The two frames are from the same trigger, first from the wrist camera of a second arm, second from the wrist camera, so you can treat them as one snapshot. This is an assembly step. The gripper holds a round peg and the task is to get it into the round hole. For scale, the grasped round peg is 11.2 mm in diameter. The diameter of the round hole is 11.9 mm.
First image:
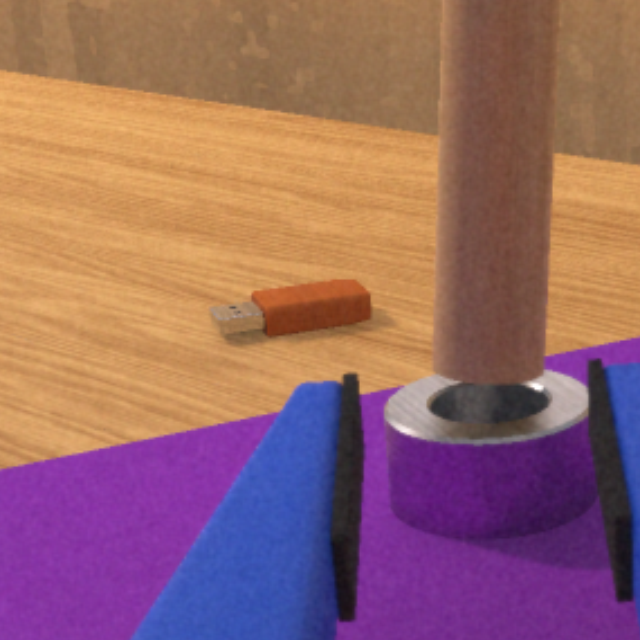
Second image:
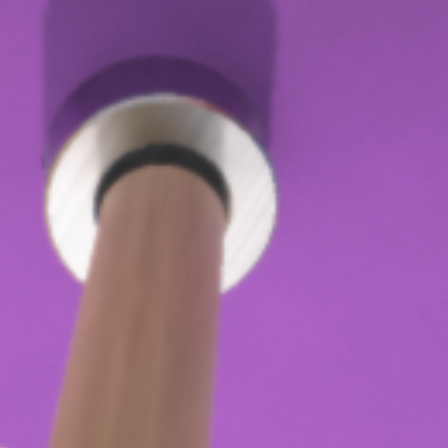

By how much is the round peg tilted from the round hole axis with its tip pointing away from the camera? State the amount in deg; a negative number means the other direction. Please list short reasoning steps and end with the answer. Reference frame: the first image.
If it were straight, the round peg would be seen about 70° from end-on
It's seen about 75° from end-on
Its tail end leans 75 - 70 = 5° away from the camera, so its tip points toward the camera
So: -5
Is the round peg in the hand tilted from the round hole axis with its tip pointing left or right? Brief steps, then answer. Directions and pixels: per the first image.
Tip at (488, 369)
30 mm back along its center line: (499, 65)
If it were straight, that would be at (472, 68)
The difference has a component of 26.7 px right
At about 10.56 px/mm, that's 26.7 / 10.56 = 2.5 mm
Its tail end leans asin(2.5 / 30) = 5° that way, so its tip points left
So: Left
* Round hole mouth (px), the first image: (489, 400)
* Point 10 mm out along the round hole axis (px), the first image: (484, 305)
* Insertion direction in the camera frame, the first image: [0.03, 0.95, 0.31]
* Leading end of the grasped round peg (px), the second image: (162, 224)
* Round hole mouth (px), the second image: (162, 208)
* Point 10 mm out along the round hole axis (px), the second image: (169, 256)
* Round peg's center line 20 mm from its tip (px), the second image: (147, 325)
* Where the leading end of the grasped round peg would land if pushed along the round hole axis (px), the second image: (160, 209)
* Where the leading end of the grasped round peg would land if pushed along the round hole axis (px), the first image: (489, 399)
